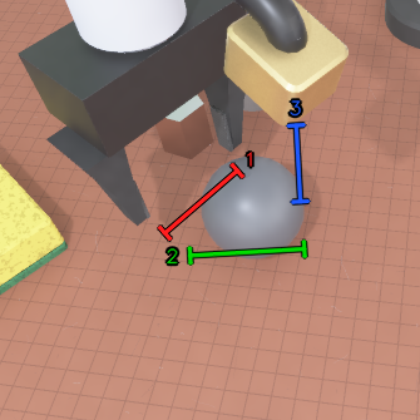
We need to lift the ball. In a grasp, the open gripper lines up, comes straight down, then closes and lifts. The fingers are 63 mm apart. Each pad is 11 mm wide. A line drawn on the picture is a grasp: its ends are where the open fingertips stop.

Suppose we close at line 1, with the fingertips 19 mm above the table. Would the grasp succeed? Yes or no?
No
